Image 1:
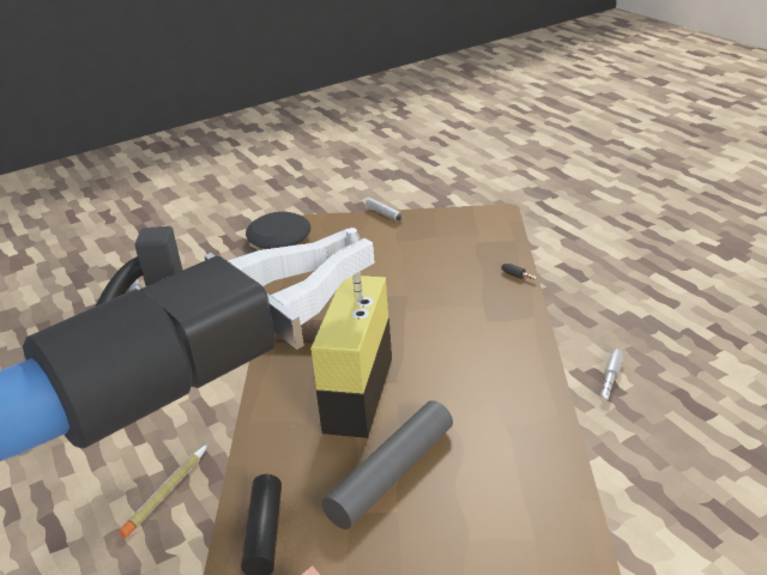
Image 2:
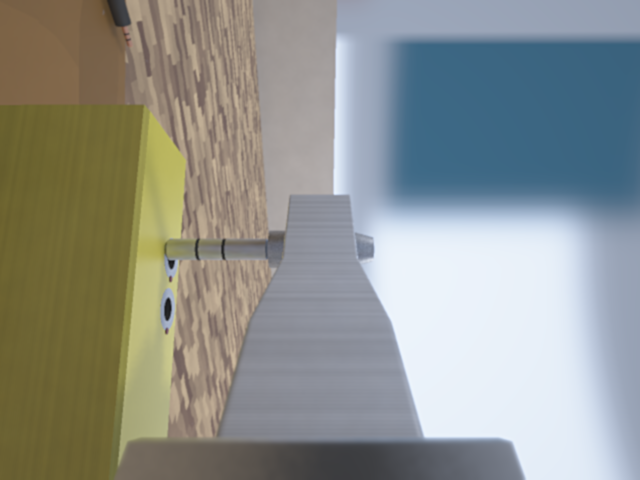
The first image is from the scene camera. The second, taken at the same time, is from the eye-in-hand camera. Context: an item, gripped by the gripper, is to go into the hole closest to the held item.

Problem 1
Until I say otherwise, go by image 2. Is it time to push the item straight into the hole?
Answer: Not yet. Shift the item 3 mm toward the bottom of the picture and 4 mm further from the camera. Then guide it straight in.
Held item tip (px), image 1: [359, 300]
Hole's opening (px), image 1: [364, 301]
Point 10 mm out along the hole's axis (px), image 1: [363, 290]
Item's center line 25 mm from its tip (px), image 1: [356, 272]
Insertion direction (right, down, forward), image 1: [0.06, 0.83, 0.55]
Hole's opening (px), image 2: [171, 258]
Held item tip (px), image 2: [166, 249]
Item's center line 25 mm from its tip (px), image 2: [252, 249]
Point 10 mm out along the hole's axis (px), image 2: [204, 258]
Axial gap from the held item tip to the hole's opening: 0 mm
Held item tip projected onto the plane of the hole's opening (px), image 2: [166, 249]
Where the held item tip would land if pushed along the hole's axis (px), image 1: [359, 300]
